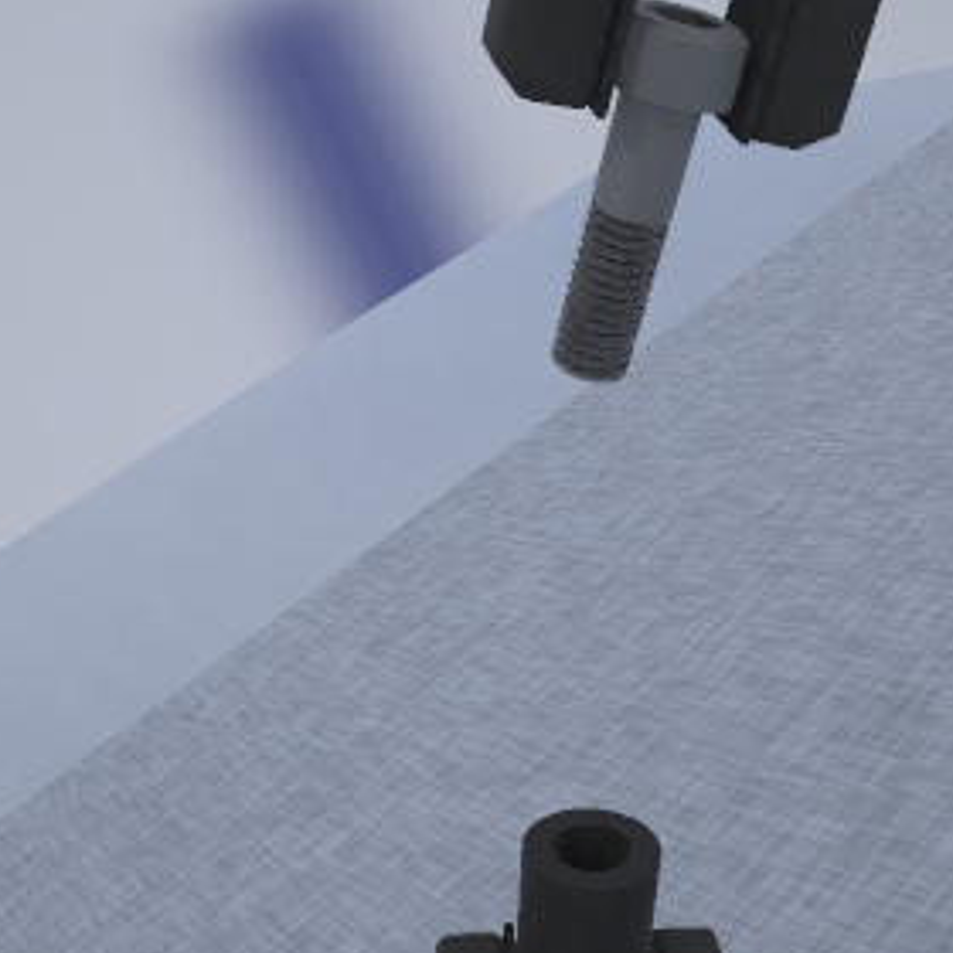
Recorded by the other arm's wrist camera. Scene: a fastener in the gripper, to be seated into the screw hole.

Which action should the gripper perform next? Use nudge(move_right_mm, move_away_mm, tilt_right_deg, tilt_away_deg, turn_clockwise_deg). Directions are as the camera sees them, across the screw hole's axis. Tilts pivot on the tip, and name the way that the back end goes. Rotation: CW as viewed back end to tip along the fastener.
nudge(2.7, 2.8, -12, 13, 0)
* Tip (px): (587,364)
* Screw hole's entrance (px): (591,847)
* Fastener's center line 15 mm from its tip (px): (639,178)
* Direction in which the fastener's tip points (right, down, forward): [-0.18, 0.80, 0.57]
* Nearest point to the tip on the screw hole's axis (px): (624,356)
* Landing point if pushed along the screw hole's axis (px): (559,863)
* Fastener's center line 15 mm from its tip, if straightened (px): (594,161)
